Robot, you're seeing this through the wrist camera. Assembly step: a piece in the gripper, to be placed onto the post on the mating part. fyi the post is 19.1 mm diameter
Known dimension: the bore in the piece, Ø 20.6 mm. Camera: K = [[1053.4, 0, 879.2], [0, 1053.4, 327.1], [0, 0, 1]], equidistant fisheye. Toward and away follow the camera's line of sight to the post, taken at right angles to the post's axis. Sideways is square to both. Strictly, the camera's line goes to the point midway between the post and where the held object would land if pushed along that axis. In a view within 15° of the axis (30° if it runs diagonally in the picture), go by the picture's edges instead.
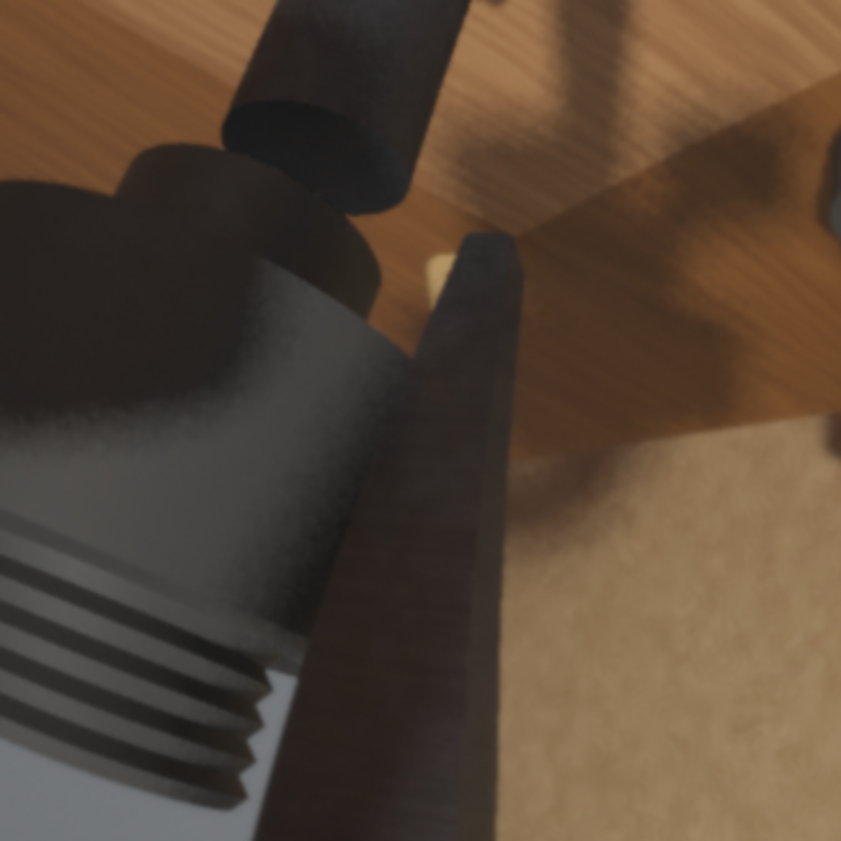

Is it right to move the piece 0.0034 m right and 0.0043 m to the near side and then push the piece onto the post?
Not yet. Tilt the piece's rear end 5.8° right, pivoting on its leading end. Then make that move, and push it straight on.
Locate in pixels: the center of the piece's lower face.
(252, 232)
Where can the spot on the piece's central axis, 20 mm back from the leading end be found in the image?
(169, 430)
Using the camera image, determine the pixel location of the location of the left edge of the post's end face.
(221, 127)
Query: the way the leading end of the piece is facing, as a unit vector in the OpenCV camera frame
[0.11, -0.86, 0.50]
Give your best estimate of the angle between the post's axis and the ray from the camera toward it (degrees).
61.4
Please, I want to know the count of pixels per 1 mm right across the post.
10.4
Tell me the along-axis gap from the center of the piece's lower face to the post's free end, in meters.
0.0067
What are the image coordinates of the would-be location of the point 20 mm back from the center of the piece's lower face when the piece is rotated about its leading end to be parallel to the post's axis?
(190, 439)
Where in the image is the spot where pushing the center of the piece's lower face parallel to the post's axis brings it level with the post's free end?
(274, 170)
